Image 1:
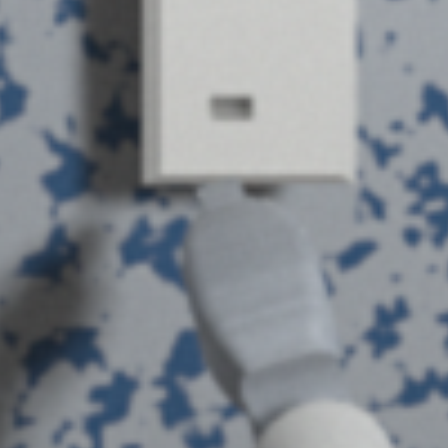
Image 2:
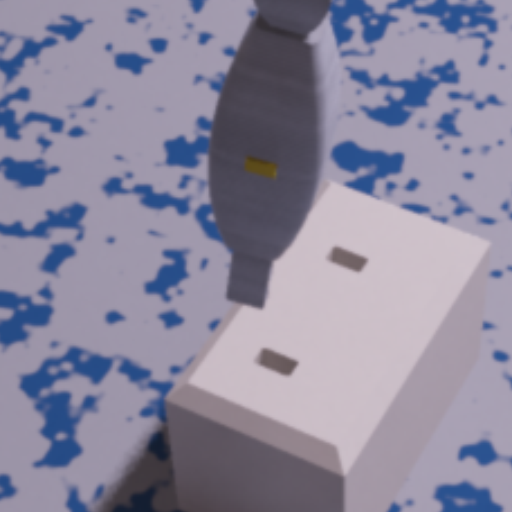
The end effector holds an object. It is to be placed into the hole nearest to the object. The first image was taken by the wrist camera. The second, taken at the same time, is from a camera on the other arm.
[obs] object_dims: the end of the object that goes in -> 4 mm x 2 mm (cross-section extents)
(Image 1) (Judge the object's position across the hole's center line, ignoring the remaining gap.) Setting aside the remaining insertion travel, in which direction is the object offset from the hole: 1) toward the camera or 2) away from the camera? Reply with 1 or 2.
2

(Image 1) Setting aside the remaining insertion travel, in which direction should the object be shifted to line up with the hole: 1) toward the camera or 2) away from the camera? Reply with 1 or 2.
1

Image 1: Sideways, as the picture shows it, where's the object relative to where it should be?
Too far left

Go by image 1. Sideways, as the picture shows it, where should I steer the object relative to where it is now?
Further right

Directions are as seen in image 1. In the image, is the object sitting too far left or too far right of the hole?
Left

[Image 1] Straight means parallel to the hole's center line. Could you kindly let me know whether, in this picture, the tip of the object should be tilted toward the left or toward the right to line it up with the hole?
The tip should be tilted toward the right.

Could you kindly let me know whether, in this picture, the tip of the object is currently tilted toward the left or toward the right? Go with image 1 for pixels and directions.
The tip is tilted toward the left.

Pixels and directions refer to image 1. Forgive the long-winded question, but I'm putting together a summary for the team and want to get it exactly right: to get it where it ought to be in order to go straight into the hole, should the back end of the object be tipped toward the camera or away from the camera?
Away

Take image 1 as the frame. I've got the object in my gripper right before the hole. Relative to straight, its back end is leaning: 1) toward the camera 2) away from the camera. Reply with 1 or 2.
1

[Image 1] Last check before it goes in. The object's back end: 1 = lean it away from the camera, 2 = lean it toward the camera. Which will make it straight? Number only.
1

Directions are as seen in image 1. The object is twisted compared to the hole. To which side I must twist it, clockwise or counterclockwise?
Clockwise
